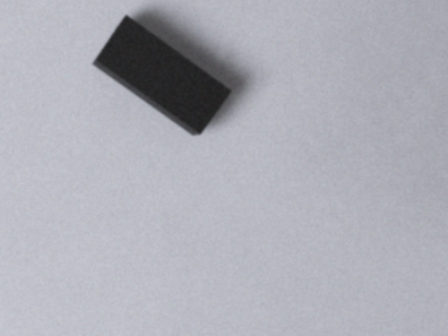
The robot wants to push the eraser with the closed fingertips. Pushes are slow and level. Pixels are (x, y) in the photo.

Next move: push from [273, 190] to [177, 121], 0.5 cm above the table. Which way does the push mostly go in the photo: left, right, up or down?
left

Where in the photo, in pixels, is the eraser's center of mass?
[160, 77]

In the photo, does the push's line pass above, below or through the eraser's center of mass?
Below it

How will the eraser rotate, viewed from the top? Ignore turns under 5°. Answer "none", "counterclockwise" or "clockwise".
clockwise
